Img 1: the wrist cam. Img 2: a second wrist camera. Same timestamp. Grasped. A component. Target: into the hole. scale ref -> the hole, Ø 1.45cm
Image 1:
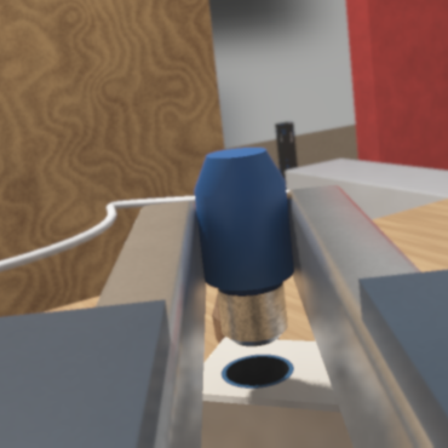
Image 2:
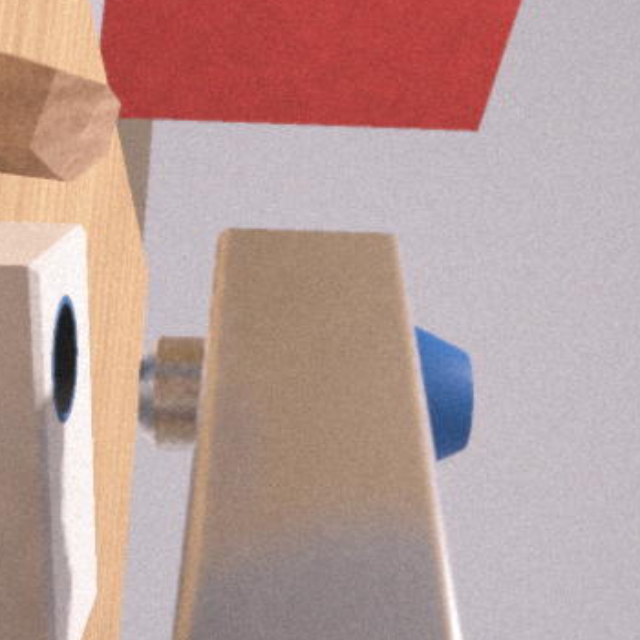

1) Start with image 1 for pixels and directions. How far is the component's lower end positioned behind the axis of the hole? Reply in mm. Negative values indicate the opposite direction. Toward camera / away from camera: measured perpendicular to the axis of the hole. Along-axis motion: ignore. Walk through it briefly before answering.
Image 1: leading end at (255, 336), hole at (257, 370)
Image 2: leading end at (142, 392), hole at (65, 359)
Let g be the gap along the axis, d the offset away from image 1's camera, and s the offset to the right in image 1
s ≈ 0.4 mm
In image 1 it looks 6.9 mm out along the axis: 0.9 g + 0.44 d = 6.9
In image 2 it looks 3.9 mm across the axis (down is positive): -0.6 d + 0.8 s = 3.9
Solving: g = 10.6 mm, d = -6.0 mm
=> -6.0
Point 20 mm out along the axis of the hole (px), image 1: (248, 286)
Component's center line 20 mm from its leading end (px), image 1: (246, 247)
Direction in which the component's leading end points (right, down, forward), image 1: [0.11, 0.98, 0.15]
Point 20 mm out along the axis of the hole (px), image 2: (221, 363)
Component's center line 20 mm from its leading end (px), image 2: (303, 396)
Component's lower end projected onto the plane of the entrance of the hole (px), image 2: (57, 390)
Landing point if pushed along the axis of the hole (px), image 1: (260, 382)
